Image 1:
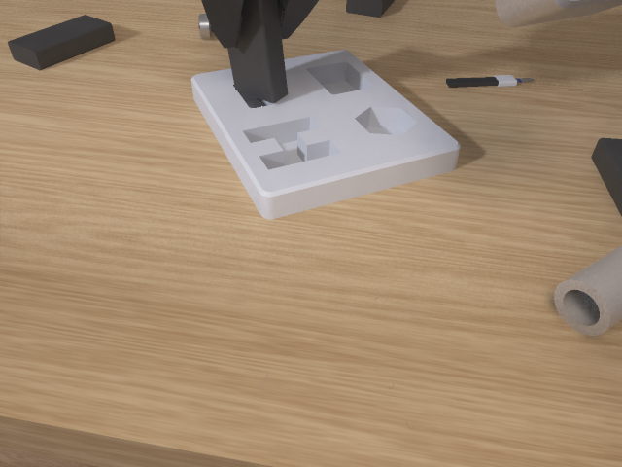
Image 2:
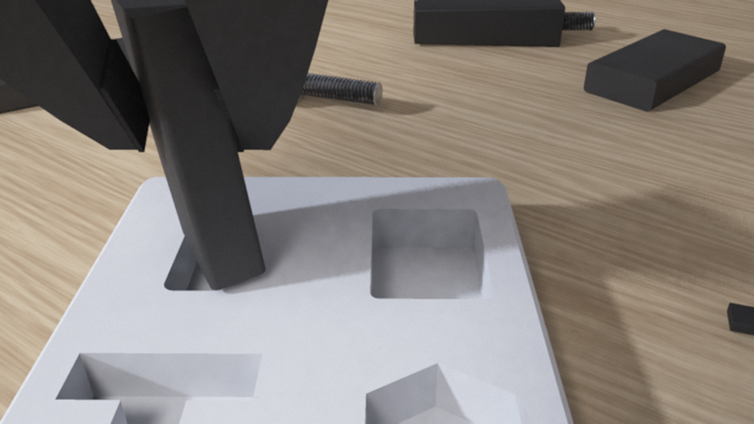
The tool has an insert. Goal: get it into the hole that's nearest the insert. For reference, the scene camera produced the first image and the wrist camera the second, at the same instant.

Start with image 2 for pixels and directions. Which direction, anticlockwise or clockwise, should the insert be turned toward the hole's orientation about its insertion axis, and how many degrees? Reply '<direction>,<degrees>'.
clockwise,28
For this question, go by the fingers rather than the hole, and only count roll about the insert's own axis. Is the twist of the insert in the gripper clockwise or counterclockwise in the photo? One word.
counterclockwise
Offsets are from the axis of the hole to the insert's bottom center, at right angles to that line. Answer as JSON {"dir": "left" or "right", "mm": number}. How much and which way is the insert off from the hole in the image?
{"dir": "right", "mm": 3.2}
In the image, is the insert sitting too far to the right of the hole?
Yes
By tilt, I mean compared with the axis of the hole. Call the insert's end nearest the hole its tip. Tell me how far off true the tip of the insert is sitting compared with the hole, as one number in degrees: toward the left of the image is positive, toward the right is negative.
-5°
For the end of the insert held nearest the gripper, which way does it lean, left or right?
left
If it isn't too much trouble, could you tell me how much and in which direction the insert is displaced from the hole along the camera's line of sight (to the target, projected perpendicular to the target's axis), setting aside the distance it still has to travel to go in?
3.5 mm toward the camera
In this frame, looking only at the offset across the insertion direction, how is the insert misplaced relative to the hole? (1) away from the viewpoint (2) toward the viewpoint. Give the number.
2
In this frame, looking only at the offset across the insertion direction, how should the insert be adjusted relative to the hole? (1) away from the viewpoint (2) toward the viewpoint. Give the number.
1
